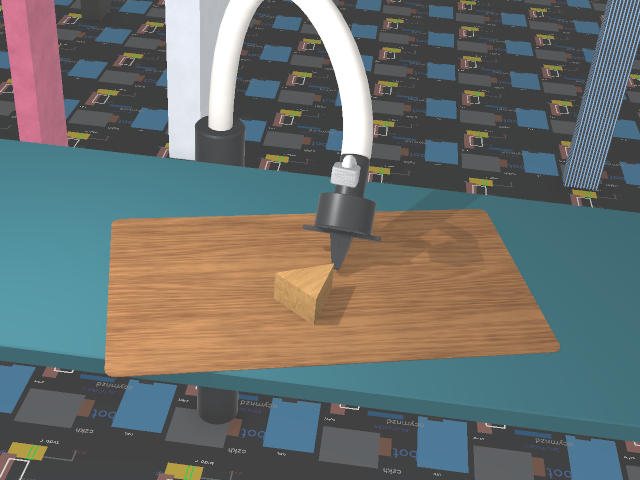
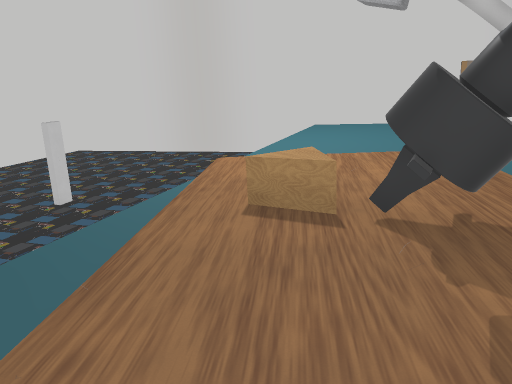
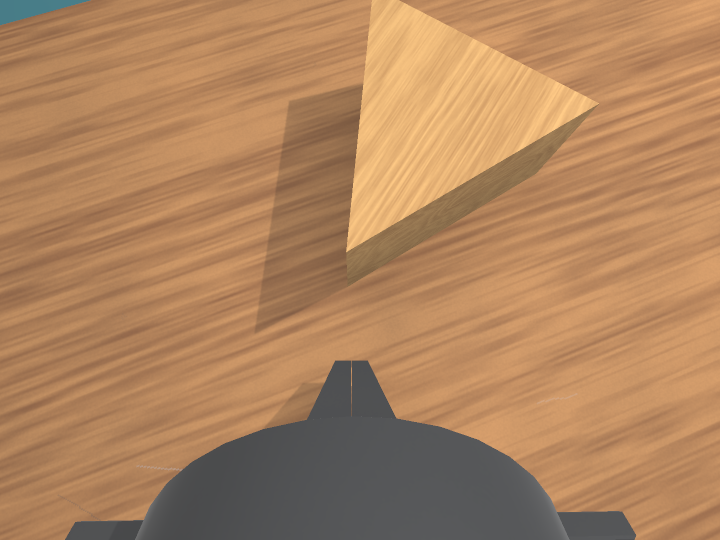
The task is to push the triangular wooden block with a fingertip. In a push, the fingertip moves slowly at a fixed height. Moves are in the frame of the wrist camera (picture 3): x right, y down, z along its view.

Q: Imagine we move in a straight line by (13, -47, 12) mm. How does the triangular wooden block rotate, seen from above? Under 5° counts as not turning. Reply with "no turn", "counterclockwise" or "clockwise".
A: clockwise

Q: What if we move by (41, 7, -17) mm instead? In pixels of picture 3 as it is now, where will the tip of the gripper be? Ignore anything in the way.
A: (495, 420)

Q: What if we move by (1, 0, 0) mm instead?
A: (356, 379)

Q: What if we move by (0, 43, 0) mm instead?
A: (351, 512)
